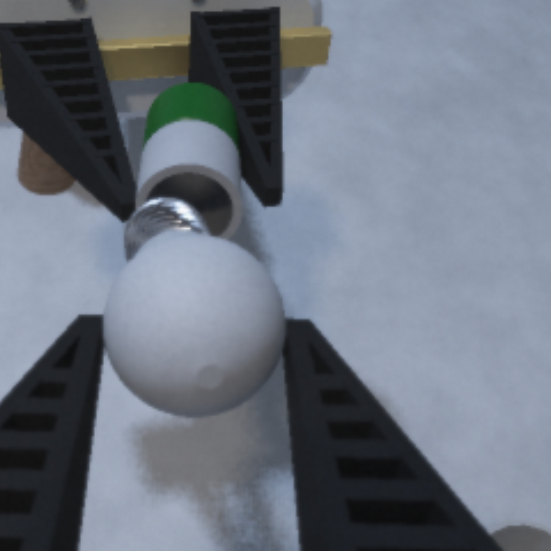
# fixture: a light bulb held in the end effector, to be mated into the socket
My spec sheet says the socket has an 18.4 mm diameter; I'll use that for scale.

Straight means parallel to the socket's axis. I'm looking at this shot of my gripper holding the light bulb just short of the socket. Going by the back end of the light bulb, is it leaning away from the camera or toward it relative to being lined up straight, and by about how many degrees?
Toward the camera, 13°
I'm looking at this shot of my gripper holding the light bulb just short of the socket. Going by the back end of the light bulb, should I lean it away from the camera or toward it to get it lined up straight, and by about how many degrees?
Away from the camera, 13°
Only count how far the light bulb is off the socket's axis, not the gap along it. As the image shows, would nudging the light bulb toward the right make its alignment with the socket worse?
No
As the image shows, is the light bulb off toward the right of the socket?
No
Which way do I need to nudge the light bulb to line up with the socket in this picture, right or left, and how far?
Right, 4.5 mm
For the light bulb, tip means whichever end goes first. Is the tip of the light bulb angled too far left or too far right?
Too far left
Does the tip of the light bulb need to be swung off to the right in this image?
Yes.
